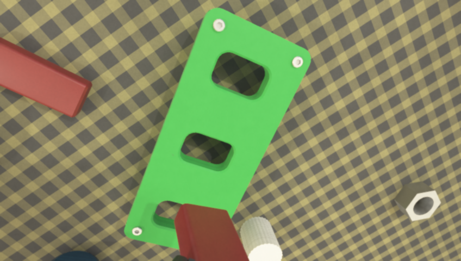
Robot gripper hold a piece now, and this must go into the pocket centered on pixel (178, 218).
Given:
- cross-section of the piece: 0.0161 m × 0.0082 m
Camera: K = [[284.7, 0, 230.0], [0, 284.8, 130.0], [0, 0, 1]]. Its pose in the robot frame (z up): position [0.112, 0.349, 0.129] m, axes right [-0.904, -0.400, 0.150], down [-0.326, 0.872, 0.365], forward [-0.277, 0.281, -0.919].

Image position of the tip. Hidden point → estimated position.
x=201, y=215
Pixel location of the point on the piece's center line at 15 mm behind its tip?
x=213, y=252
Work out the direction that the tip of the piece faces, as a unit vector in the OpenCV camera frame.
[-0.30, -0.41, 0.86]
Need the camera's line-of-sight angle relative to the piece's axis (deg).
43 degrees
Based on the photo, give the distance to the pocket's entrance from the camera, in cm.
13.7 cm
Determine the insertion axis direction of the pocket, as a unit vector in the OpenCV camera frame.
[-0.15, -0.36, 0.92]
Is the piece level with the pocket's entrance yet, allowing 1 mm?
no
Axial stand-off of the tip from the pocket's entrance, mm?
34 mm
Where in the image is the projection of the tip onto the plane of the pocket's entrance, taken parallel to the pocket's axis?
x=196, y=163
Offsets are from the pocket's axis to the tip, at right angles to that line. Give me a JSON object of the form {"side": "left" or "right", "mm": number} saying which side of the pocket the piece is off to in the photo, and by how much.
{"side": "right", "mm": 8}
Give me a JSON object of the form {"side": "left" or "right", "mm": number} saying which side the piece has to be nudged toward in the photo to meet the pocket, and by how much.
{"side": "left", "mm": 8}
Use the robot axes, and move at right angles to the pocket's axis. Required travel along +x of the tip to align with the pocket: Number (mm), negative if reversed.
-3
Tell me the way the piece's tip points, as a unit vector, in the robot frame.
[0.17, 0.01, -0.99]
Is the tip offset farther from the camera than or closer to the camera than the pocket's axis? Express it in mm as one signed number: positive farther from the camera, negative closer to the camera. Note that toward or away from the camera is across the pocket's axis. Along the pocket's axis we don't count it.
-28
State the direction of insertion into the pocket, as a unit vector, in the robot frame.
[0.00, 0.00, -1.00]
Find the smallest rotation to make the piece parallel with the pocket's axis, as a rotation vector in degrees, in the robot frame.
[0, 10, 0]
